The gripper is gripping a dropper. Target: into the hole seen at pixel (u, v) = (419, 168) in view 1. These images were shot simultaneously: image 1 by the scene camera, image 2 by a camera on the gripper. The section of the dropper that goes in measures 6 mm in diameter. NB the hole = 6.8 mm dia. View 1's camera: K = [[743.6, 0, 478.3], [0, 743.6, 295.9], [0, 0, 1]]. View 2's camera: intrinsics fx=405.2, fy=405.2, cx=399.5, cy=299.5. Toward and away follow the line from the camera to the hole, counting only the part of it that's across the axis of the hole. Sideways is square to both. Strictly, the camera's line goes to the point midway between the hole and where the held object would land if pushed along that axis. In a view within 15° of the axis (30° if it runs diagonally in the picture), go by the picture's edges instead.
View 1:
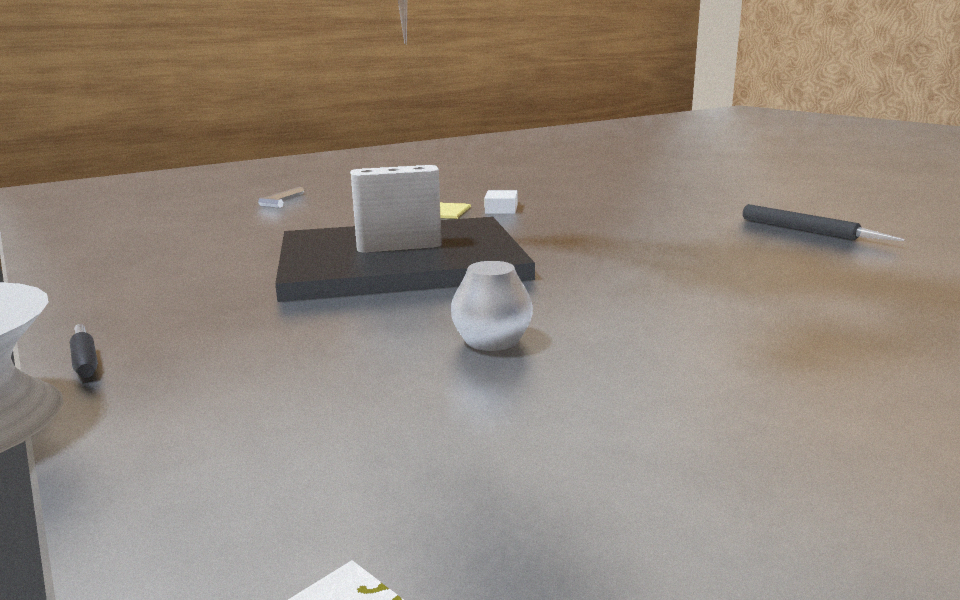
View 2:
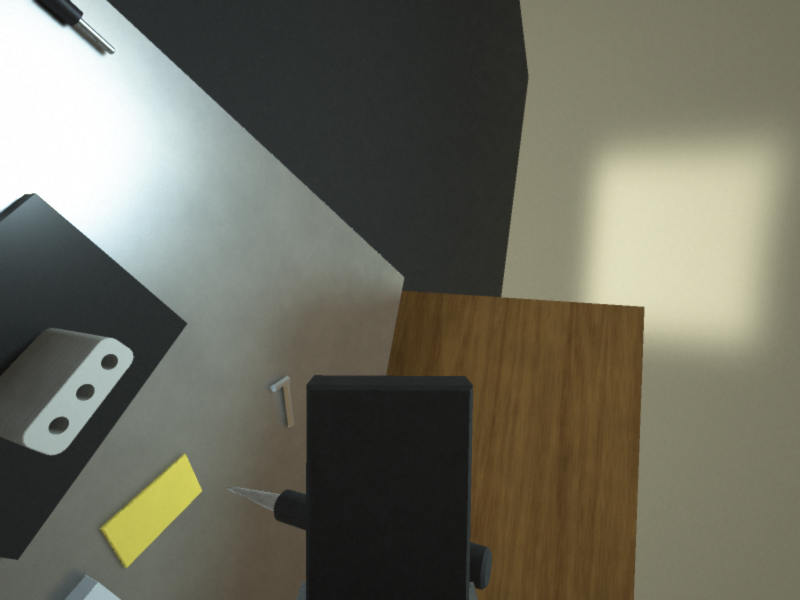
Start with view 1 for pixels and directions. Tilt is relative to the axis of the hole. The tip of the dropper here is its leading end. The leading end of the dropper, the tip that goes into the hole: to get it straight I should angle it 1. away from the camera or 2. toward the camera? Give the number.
2
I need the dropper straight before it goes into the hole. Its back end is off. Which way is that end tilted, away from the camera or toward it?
Toward the camera.
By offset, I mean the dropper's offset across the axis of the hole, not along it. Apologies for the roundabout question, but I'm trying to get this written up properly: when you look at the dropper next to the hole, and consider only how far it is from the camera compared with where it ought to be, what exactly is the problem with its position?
It's too far from the camera
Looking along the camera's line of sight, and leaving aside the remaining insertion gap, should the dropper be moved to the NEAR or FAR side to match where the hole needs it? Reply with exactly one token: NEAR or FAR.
NEAR
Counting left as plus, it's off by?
4.2 mm
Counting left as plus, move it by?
-4.2 mm
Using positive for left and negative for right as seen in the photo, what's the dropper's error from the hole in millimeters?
+4.2 mm
